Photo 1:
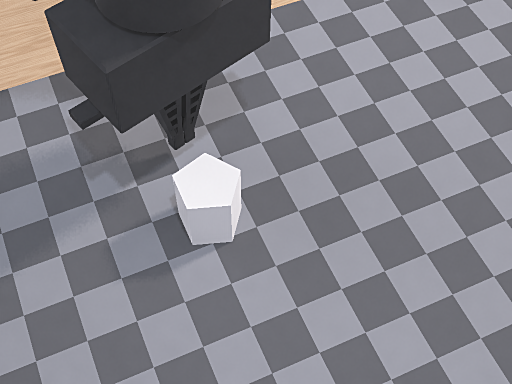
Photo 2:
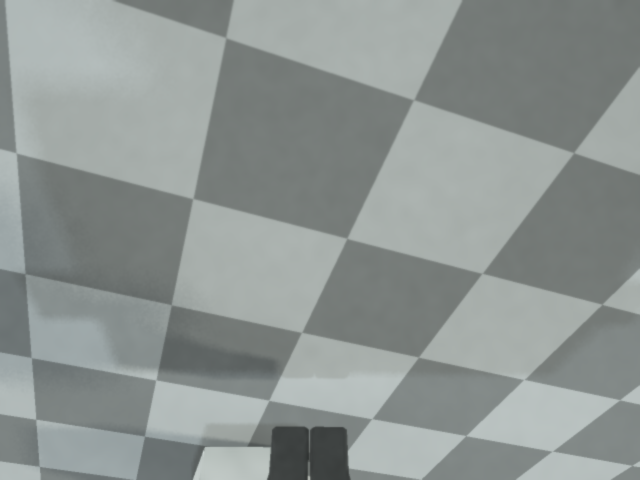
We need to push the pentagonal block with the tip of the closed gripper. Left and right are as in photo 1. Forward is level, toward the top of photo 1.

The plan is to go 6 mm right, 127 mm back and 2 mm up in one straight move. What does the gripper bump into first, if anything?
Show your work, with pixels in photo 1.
Path of the gripper's tip: (181, 140) to (177, 327)
Height above the table: 15 mm to 17 mm
After 37 mm, a finger hits the pentagonal block at (198, 158).
Answer: The pentagonal block
